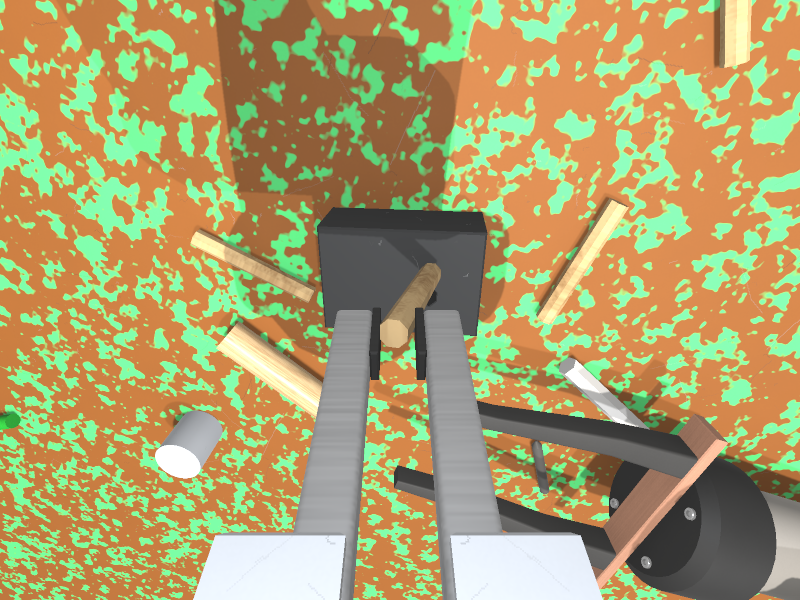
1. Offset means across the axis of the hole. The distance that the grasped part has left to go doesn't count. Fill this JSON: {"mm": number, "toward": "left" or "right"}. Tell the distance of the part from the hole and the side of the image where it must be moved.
{"mm": 1, "toward": "left"}
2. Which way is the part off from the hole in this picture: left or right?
right
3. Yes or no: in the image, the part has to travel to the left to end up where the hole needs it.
Yes
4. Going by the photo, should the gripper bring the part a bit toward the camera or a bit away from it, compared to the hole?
A bit away from the camera, 14 mm.
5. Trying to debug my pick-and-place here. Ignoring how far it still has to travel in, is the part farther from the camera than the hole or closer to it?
Closer
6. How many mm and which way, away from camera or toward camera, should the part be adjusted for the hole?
14 mm away from the camera.
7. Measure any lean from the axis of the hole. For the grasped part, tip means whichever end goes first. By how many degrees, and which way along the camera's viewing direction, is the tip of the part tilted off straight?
8° away from the camera
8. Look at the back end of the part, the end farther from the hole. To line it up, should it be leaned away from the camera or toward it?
Away
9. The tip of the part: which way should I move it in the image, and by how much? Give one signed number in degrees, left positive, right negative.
8°
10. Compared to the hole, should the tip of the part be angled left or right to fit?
Left.
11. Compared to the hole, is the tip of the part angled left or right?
Right.
